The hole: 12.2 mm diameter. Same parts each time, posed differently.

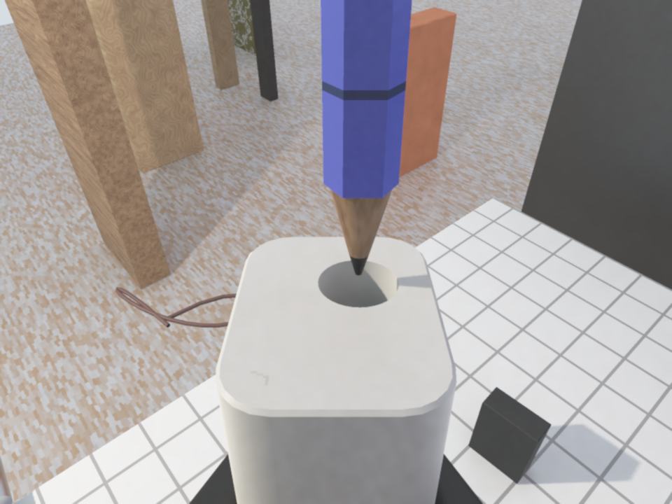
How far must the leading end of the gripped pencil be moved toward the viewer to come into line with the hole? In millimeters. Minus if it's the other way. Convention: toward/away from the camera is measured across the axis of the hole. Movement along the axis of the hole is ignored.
0.0
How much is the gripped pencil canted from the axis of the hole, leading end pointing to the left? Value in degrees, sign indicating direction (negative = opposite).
0.0
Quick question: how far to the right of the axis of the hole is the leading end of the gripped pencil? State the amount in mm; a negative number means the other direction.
0.0
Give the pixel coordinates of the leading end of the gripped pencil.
x=358, y=273

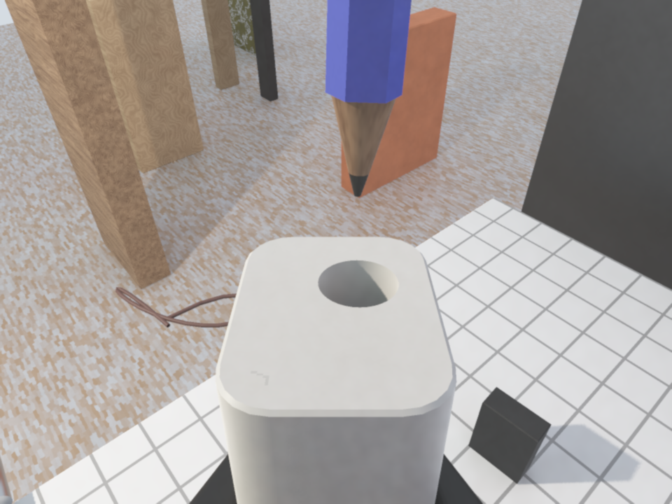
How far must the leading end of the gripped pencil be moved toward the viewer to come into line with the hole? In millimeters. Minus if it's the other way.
4.9
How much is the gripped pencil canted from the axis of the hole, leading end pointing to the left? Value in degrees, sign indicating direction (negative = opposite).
1.9
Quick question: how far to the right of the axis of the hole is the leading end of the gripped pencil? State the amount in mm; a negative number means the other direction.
-0.5
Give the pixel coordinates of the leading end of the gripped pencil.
x=357, y=195

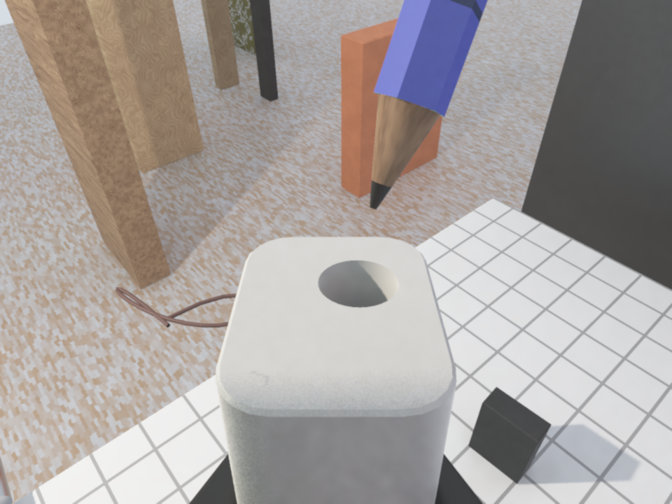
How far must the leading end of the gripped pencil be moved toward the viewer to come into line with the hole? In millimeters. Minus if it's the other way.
1.0
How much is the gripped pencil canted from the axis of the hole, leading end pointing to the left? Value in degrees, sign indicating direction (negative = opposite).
17.0
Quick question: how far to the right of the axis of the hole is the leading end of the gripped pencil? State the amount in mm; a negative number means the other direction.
1.8
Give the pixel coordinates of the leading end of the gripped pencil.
x=373, y=208

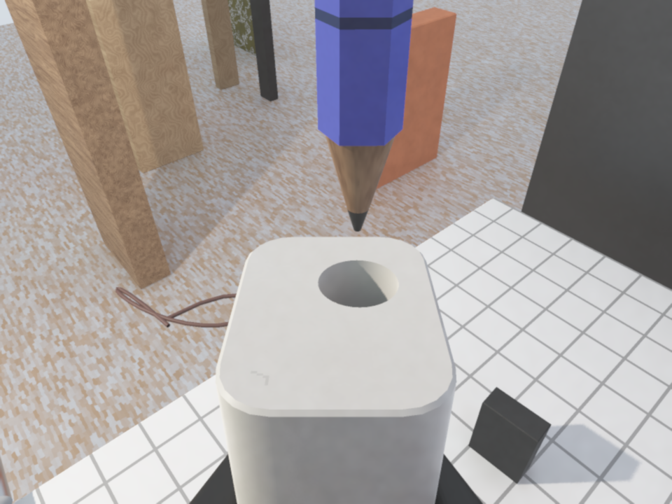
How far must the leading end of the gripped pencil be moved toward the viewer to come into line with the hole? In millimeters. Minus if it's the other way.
-1.9
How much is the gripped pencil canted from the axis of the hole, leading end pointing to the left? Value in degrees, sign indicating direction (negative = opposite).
0.2
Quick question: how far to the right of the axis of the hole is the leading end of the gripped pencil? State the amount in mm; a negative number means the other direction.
-0.3
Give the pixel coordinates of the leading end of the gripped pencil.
x=357, y=229

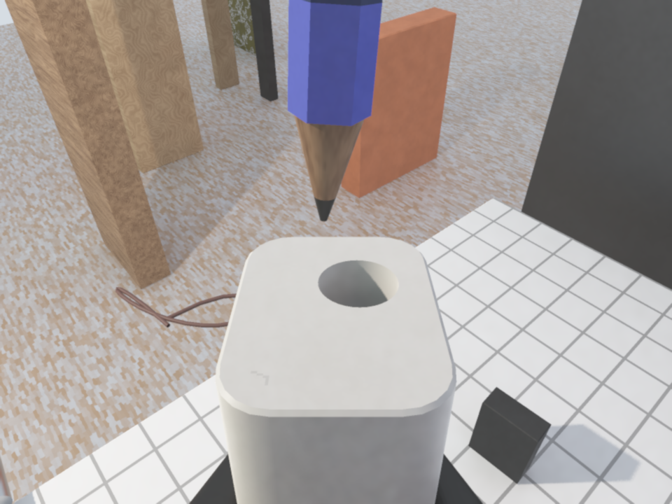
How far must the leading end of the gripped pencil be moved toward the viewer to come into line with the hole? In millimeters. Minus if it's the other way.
-1.7
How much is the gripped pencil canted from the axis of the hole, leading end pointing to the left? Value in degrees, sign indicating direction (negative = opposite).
3.5
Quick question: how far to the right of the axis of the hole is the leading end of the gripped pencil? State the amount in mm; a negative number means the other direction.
-5.0
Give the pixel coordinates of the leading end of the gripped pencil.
x=323, y=219

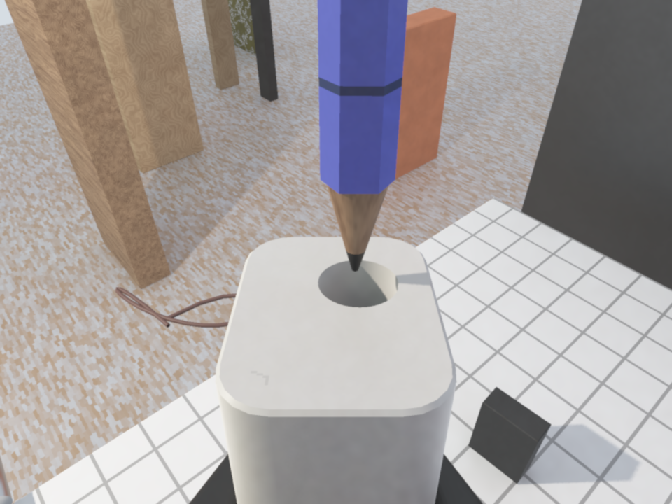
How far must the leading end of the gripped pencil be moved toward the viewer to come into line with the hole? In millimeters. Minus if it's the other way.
0.6
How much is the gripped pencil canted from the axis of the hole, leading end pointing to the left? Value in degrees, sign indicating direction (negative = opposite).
0.2
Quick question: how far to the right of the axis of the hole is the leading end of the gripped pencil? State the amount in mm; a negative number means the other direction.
-0.5
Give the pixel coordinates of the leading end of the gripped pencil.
x=355, y=269

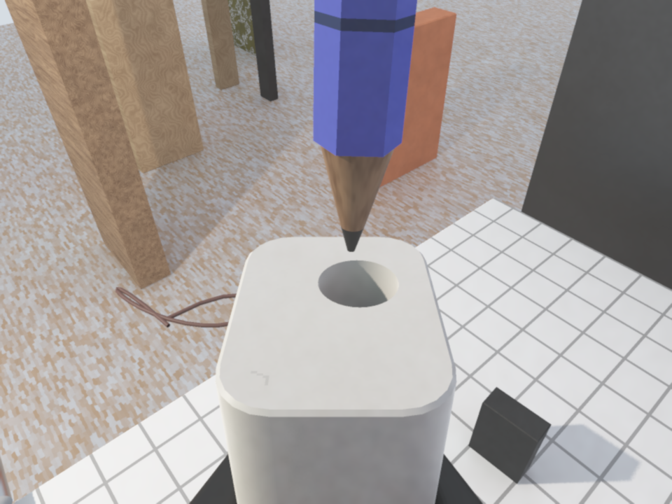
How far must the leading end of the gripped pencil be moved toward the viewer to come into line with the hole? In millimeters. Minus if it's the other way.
-6.7
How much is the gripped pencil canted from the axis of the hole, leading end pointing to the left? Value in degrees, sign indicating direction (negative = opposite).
2.0
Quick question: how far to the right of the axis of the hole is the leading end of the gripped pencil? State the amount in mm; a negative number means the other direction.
-1.1
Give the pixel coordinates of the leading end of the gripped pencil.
x=351, y=250

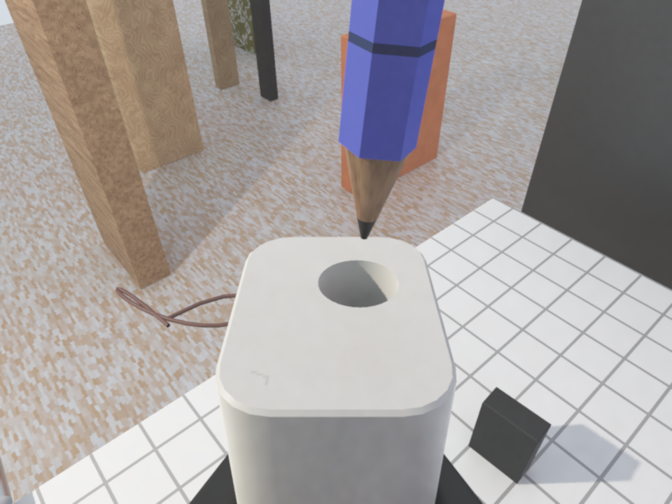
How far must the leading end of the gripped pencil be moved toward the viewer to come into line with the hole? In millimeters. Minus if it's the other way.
1.5
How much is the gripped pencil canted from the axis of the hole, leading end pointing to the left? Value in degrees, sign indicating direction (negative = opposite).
5.1
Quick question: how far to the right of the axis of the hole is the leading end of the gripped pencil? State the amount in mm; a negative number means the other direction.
0.7
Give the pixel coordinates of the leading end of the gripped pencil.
x=364, y=237
